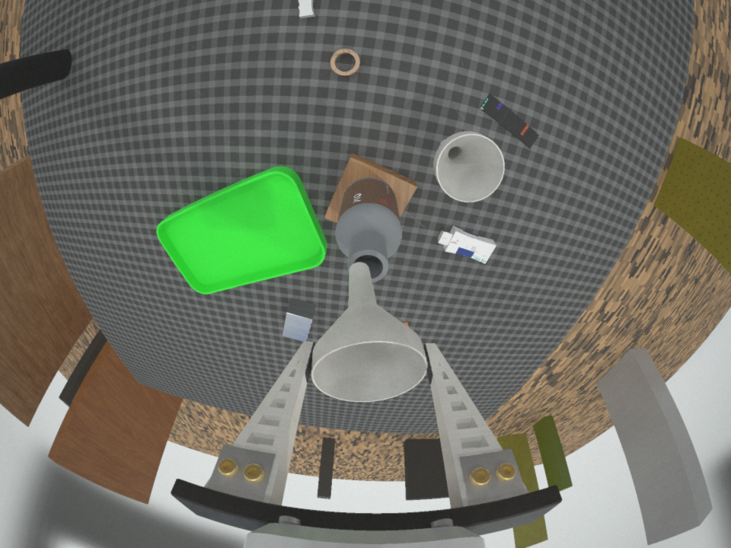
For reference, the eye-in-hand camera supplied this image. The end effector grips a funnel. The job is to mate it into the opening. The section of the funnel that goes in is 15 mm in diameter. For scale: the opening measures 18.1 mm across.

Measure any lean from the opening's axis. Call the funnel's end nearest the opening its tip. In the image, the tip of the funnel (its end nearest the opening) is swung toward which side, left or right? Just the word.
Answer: left

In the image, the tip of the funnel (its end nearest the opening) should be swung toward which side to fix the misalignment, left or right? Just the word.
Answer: right

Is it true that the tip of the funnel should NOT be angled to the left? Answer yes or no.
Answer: yes

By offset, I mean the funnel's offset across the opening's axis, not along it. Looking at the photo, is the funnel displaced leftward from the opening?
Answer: Yes
